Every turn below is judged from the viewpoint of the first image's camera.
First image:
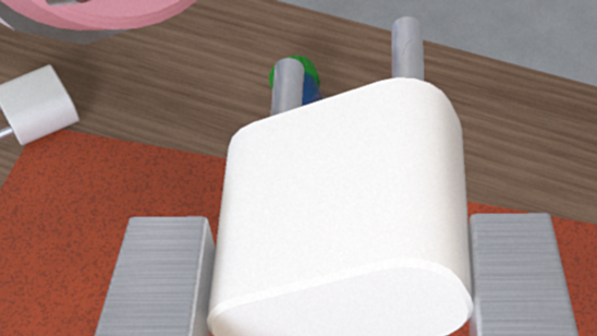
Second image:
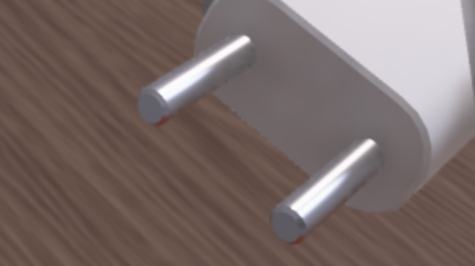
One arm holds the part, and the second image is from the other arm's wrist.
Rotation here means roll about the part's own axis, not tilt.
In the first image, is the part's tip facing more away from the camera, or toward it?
away

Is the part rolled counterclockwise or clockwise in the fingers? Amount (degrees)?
22 degrees counterclockwise
